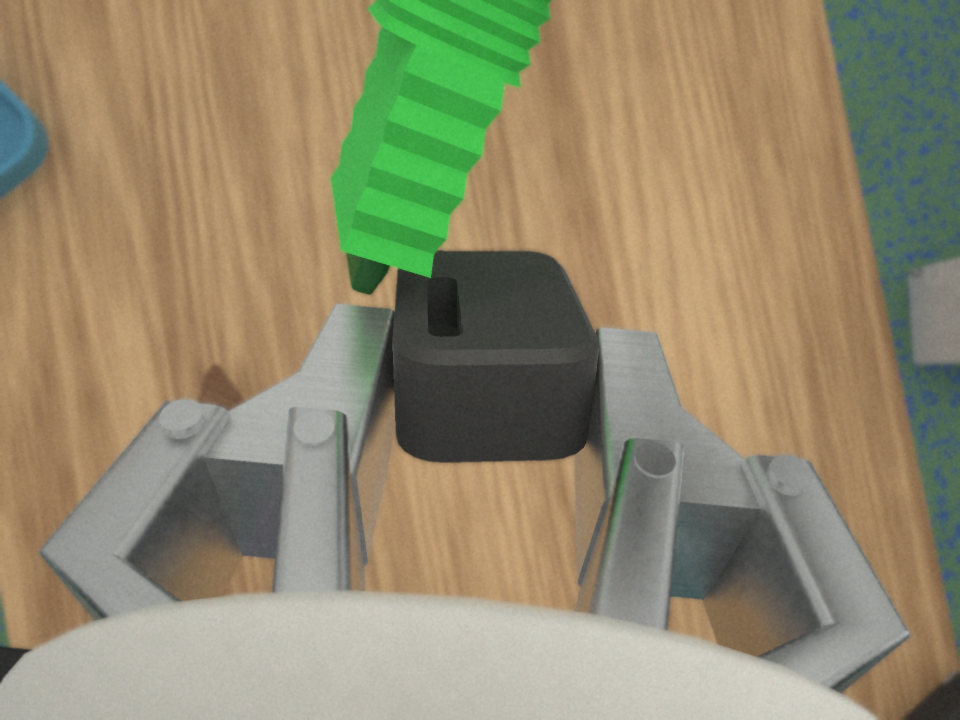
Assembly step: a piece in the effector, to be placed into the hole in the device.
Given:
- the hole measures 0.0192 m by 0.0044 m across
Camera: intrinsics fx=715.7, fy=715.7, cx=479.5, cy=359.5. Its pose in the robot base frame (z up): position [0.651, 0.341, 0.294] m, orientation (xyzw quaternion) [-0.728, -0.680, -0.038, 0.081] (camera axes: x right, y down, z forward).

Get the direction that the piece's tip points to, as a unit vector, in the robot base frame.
[0.76, -0.37, -0.53]
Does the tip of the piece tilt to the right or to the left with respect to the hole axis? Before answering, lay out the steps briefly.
Tip at (358, 271)
30 mm back along its center line: (433, 68)
If it were straight, that would be at (345, 48)
The difference has a component of 87.3 px to the right
At about 7.91 px/mm, that's 87.3 / 7.91 = 11.0 mm
Its tail end leans asin(11.0 / 30) = 22° that way, so its tip points to the left
Answer: Left
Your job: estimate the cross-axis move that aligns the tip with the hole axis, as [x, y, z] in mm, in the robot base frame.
[5.9, 11.1, 9.1]
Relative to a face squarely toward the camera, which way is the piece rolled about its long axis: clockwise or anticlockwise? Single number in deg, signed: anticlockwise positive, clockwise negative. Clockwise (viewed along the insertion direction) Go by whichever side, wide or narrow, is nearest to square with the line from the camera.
12
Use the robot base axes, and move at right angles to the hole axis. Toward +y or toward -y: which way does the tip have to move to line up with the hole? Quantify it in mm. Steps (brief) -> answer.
Move to the right ≈ 11.9 mm, along [0.04, 1.00, 0.06]
Move further from the camera ≈ -10.0 mm, along [-0.54, 0.07, -0.84]
y: 11.9 × 1.0 + -10.0 × 0.07 = 11.2 mm
Answer: +y, 11.2 mm
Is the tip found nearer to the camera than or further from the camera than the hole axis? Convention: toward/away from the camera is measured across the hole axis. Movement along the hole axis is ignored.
Further
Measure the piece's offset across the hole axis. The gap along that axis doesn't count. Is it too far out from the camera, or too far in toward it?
Too far out from the camera, 10.0 mm.
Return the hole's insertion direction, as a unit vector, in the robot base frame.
[0.84, 0.00, -0.54]
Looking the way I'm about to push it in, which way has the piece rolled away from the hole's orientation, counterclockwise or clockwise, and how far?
Counterclockwise, 9°.
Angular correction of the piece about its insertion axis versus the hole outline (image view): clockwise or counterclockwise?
clockwise
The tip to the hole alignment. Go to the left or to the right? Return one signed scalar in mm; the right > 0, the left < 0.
11.9
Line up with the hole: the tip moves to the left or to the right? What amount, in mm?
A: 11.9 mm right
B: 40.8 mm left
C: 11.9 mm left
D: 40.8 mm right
A
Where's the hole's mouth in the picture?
(443, 304)
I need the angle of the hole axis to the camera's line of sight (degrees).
65°
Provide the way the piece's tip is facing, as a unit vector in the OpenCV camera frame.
[-0.39, 0.82, 0.42]
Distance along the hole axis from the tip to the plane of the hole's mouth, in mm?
1.0 mm
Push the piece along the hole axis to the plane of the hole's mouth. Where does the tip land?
(358, 277)
